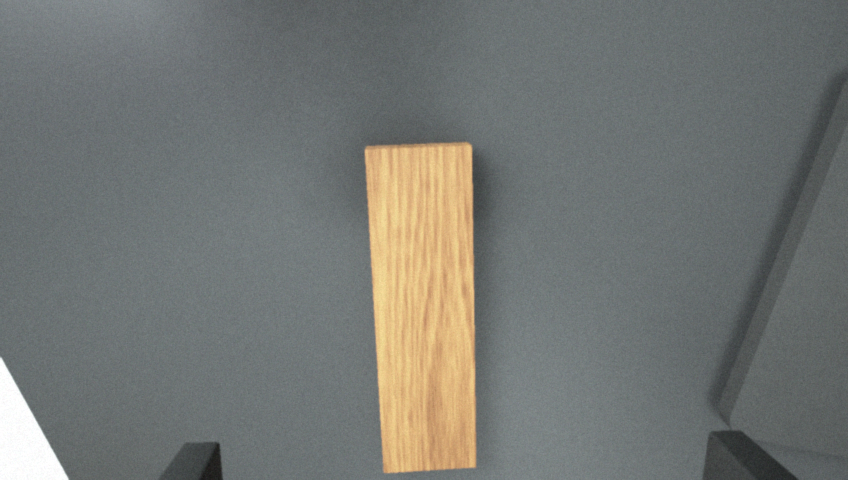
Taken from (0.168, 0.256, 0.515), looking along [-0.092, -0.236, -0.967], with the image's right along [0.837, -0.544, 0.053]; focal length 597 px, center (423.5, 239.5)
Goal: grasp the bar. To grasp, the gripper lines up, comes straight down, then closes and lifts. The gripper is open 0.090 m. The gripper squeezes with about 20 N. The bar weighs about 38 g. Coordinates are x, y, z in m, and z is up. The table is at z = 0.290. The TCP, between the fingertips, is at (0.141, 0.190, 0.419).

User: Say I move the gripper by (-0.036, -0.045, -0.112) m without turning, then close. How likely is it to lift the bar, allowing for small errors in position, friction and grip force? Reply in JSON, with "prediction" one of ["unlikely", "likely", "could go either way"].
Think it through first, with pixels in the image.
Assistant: Open fingertips: (299, 424) and (529, 419)
Their height above the table: 0.017 m
Way in: clear.
Between the pads: nothing. They close 0.004 m short of it.
Answer: {"prediction": "unlikely"}

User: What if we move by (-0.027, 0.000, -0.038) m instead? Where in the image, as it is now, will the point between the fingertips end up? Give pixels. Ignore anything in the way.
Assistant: (358, 433)
